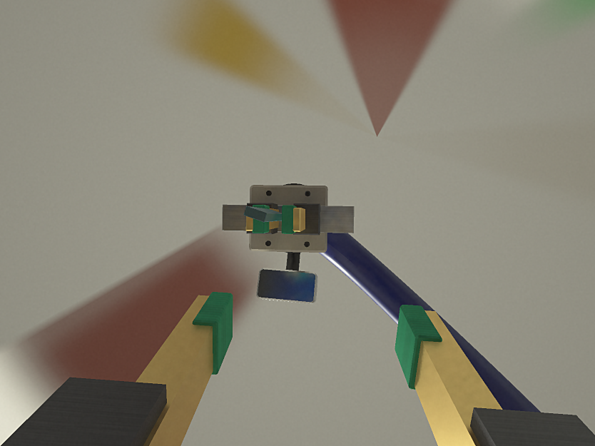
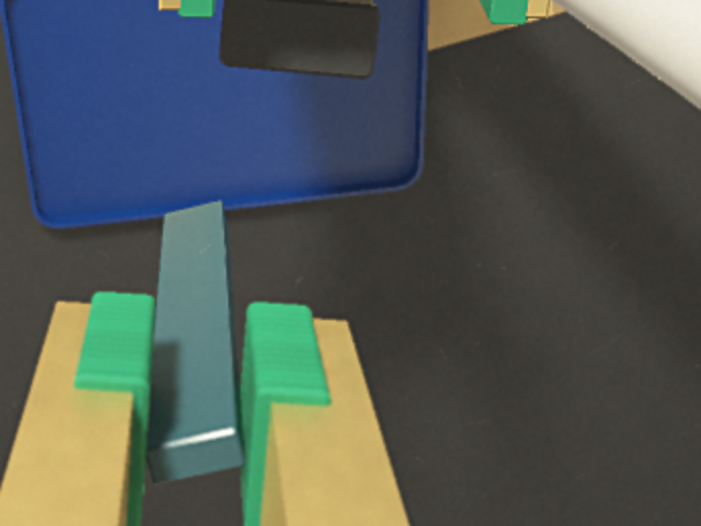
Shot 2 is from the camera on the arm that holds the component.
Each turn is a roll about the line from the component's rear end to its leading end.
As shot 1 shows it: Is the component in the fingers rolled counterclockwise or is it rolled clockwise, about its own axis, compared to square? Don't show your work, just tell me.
Clockwise
